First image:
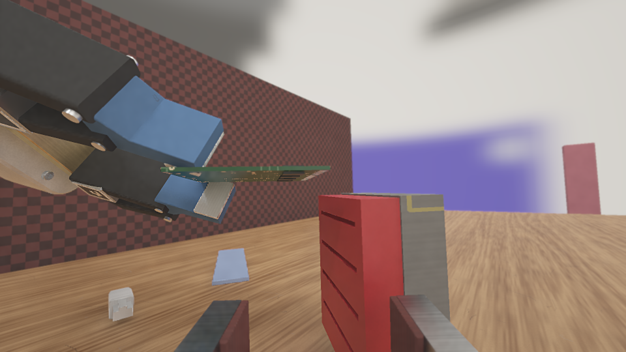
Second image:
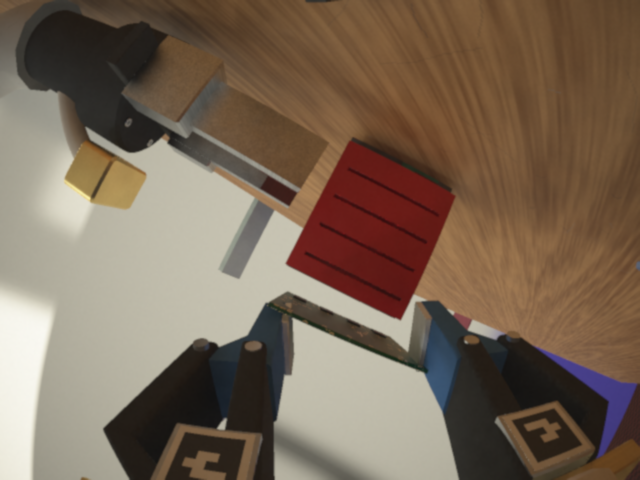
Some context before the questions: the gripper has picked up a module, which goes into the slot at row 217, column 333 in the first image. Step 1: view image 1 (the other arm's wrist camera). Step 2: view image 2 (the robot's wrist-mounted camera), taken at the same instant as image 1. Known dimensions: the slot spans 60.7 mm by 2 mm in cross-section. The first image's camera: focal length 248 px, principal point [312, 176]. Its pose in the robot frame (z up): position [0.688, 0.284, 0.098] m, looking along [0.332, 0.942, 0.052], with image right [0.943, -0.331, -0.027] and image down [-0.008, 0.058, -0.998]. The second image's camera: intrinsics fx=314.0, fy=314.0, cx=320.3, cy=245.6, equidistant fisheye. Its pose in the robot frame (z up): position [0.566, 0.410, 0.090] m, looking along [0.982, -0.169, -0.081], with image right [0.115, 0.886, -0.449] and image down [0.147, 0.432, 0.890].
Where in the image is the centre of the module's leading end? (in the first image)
[315, 174]
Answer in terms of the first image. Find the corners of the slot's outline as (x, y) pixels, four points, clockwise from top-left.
[320, 210], [354, 222], [354, 227], [320, 213]
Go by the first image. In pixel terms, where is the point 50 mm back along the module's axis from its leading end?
[215, 176]
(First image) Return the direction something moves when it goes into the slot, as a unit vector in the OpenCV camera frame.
[0.98, -0.02, 0.20]
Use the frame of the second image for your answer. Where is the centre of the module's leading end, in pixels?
[338, 315]
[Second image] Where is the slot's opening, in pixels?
[353, 276]
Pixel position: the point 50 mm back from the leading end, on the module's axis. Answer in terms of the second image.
[347, 333]
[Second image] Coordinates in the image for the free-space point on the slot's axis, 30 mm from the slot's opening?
[361, 277]
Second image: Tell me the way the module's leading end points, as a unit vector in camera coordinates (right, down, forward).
[-0.01, 0.09, 1.00]
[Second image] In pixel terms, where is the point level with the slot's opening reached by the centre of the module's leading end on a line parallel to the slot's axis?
[337, 313]
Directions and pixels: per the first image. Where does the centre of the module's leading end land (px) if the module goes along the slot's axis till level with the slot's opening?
[331, 174]
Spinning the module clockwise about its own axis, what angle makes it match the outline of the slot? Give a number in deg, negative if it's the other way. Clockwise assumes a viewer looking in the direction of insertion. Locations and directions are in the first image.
2
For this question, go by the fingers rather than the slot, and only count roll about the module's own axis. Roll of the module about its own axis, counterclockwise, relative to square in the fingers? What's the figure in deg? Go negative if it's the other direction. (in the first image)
-25
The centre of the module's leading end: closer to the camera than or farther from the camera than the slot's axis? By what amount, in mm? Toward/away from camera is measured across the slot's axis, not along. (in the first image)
farther, 0.7 mm
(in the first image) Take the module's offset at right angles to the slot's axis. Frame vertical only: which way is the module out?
Toward the top
